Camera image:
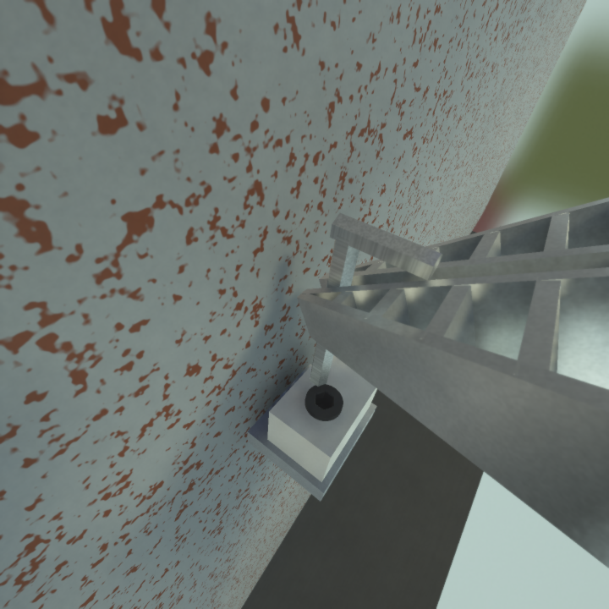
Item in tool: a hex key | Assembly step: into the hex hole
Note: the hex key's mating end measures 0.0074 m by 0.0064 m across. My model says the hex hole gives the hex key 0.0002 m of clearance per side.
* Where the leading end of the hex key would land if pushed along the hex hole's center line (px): [316, 386]
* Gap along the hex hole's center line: 4.9 mm
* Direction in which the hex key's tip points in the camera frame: [-0.10, 0.74, 0.66]
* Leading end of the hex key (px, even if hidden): [318, 378]
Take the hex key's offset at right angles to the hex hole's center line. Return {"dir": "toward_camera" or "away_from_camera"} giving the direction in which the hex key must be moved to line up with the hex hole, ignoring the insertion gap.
{"dir": "toward_camera"}
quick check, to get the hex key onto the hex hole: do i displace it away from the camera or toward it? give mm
toward the camera, 5.1 mm
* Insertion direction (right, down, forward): [-0.11, 0.75, 0.65]
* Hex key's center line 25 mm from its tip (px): [327, 334]
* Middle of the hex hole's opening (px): [324, 400]
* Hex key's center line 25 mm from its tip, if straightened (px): [328, 334]
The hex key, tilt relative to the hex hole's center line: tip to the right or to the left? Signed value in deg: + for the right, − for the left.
0
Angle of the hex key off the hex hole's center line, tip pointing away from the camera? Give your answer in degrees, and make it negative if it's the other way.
1
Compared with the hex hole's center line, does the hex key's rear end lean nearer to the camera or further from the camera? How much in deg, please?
1° nearer
